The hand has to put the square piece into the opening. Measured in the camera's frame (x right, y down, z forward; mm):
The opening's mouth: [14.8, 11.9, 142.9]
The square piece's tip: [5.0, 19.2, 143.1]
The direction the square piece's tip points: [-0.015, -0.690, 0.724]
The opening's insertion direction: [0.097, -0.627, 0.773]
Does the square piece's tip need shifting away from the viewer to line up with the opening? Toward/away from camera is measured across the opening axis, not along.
no

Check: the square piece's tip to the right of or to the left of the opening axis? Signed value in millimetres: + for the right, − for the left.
-9.3

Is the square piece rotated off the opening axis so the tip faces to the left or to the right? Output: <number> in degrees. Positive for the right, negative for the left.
-6
